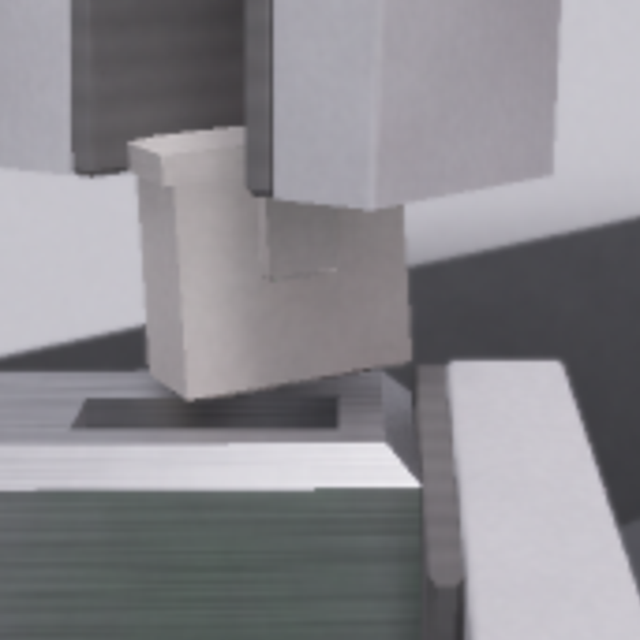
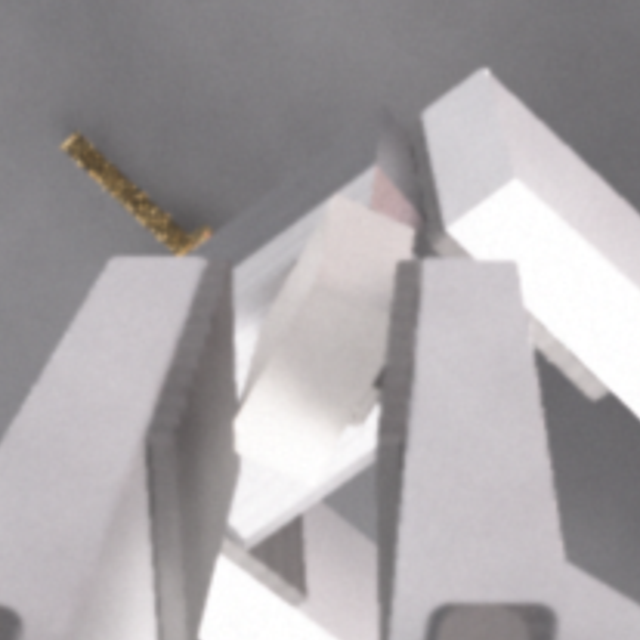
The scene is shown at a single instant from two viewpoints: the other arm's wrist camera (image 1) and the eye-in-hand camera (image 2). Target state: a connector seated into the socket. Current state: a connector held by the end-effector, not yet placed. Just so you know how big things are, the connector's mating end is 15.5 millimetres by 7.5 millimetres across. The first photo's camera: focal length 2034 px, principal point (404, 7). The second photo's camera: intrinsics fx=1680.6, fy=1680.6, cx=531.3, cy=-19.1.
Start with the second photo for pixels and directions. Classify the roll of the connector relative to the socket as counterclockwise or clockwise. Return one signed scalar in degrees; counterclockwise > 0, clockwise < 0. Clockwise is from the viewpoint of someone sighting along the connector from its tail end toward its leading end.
24

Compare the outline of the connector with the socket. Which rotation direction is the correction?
Clockwise

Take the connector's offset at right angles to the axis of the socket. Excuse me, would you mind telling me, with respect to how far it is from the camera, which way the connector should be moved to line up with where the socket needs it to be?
Farther from the camera

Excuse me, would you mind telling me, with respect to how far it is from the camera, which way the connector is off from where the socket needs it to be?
Too near the camera

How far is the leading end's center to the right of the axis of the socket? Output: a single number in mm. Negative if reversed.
-3.3

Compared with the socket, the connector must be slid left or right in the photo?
Right

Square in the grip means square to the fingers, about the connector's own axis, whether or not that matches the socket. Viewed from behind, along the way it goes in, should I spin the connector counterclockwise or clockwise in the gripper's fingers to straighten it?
counterclockwise

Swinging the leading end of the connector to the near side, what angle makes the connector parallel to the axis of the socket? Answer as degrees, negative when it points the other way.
-4

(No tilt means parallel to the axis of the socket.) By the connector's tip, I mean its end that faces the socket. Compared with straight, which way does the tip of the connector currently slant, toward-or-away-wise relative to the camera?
Toward the camera

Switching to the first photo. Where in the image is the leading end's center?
(280, 371)

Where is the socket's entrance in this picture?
(208, 413)

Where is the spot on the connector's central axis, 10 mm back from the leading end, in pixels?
(271, 222)

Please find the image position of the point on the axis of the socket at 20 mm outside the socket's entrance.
(207, 90)

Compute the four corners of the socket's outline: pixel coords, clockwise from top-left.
(86, 398), (339, 396), (338, 428), (68, 430)

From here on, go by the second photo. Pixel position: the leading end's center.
(335, 279)

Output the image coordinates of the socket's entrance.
(359, 366)

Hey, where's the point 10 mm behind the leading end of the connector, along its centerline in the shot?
(322, 342)

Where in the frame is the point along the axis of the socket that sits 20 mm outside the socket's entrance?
(339, 498)

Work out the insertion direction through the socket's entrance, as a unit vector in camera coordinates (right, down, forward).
[-0.02, -0.29, 0.96]

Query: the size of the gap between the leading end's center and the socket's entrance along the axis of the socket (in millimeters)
0.7

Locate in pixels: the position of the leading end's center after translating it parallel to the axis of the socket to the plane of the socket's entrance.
(336, 275)

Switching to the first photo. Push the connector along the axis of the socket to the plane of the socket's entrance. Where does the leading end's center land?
(280, 381)
